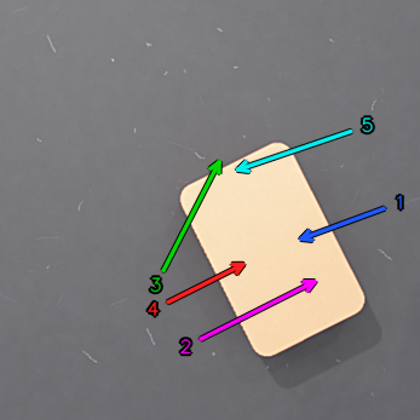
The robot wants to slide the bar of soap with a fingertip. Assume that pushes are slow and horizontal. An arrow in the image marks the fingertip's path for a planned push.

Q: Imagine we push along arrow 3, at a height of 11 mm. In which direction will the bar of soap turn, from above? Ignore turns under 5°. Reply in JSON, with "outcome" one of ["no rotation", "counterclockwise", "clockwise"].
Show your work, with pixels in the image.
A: The push goes from (163, 270) to (219, 162).
In the image, it goes mostly up.
The center of mass is at (269, 248).
The push's line passes left of the center of mass.
Pushing up, left of the center of mass, turns it clockwise.
Answer: {"outcome": "clockwise"}
